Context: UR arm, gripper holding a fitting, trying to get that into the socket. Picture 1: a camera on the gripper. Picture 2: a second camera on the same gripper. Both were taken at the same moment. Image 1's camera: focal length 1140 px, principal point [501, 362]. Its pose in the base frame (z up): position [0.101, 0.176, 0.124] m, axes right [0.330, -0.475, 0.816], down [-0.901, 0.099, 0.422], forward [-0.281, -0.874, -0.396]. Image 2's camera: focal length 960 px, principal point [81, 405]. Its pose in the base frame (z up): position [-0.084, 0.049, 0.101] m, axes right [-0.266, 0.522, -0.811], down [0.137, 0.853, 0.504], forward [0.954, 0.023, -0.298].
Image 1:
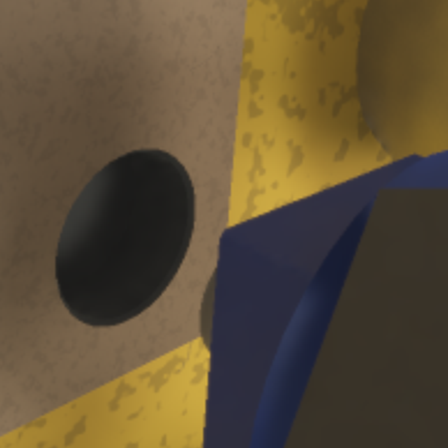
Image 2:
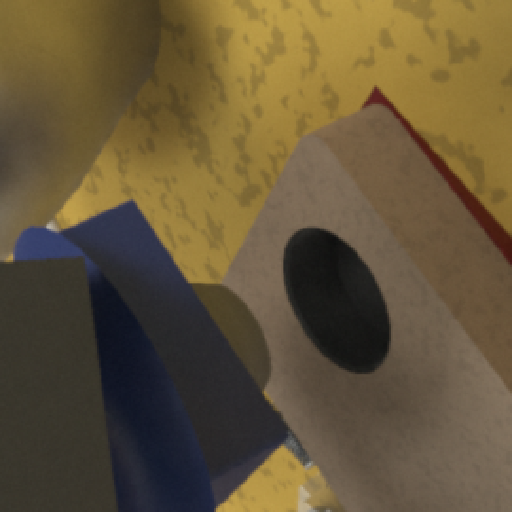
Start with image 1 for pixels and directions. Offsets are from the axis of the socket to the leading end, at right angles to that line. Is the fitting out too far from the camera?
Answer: Yes
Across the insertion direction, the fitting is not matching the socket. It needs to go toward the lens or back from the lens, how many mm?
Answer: Toward the lens, 2.3 mm.
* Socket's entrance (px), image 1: [130, 239]
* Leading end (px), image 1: [246, 293]
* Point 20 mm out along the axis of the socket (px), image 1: [241, 292]
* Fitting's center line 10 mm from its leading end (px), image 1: [305, 321]
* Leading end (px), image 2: [235, 337]
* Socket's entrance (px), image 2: [333, 301]
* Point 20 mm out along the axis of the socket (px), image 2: [235, 352]
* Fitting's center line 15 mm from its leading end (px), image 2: [156, 377]
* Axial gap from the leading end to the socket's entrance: 19.2 mm
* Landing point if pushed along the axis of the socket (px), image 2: [329, 289]
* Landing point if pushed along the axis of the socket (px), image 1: [140, 242]
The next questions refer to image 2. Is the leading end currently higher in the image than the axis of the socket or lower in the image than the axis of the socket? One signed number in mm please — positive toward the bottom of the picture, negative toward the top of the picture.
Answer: -2.2
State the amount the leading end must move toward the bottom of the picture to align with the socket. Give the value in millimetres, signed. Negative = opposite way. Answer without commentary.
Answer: 2.2
